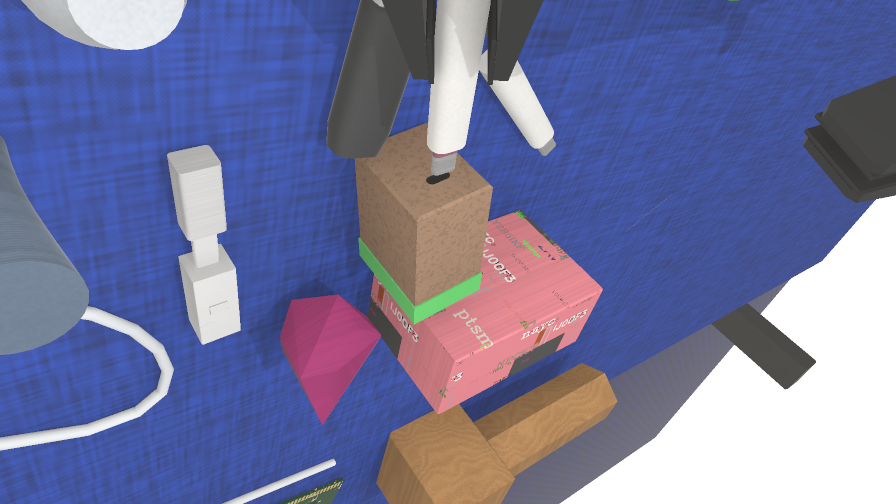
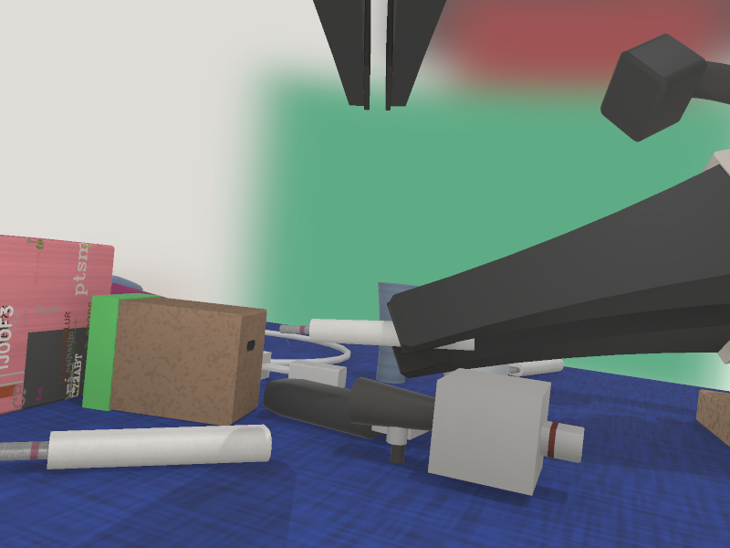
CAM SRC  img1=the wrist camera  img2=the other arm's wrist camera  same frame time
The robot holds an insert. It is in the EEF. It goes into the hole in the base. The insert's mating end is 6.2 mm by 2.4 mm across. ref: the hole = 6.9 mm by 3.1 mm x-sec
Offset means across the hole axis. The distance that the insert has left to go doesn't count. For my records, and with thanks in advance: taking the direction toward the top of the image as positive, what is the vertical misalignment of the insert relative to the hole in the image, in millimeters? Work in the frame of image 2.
+6 mm

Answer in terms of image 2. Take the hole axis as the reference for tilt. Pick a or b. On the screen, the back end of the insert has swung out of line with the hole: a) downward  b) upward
b

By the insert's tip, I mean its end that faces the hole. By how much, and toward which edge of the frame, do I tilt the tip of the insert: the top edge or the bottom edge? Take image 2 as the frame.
4° toward the top edge

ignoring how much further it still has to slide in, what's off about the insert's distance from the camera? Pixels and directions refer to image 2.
it's too far
